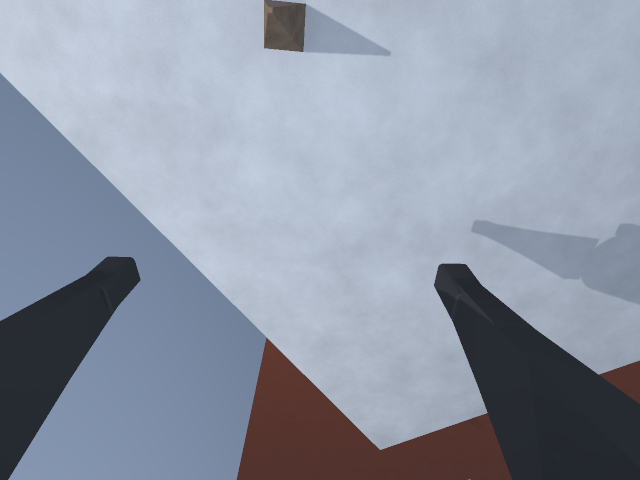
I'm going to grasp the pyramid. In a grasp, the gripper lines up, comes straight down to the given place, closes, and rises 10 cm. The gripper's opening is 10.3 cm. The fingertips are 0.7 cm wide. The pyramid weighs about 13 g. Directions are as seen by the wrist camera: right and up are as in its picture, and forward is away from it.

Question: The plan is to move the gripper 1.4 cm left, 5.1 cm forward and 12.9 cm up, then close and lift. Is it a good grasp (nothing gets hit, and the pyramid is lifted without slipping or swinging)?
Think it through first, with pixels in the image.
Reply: Open fingertips: [168, 6] and [370, 11]
Their height above the table: 7.4 cm
Way in: clear.
Between the pads: nothing. They close 0.5 cm short of it.
Answer: No.
